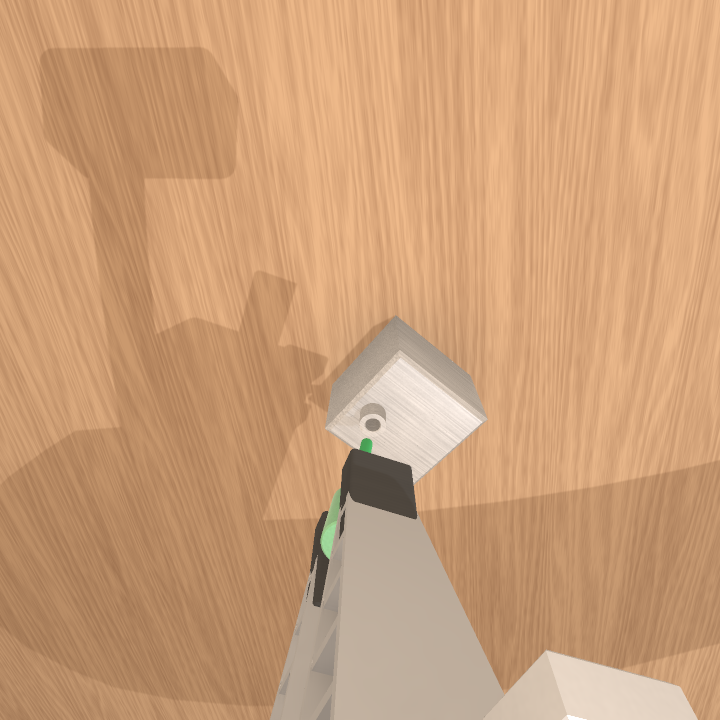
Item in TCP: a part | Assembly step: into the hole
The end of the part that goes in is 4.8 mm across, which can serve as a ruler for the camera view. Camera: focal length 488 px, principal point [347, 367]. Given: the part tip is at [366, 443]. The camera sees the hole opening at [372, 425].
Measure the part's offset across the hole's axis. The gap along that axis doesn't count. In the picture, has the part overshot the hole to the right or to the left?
It has overshot to the left.

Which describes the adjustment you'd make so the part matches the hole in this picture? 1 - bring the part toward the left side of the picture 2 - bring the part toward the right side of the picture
2

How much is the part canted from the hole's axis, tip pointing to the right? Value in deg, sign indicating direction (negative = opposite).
4

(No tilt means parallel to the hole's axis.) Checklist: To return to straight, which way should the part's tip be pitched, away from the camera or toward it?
The tip should be pitched 13° toward the camera.

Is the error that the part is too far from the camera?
No

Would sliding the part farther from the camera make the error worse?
No
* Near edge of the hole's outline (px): [372, 419]
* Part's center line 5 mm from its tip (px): [365, 448]
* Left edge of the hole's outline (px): [365, 425]
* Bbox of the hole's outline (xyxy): [365, 419, 380, 431]
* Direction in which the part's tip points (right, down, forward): [0.12, -0.22, 0.97]
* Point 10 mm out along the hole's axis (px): [372, 438]
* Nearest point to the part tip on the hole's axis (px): [372, 445]
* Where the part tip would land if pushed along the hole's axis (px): [367, 423]
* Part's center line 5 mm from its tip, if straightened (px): [366, 450]
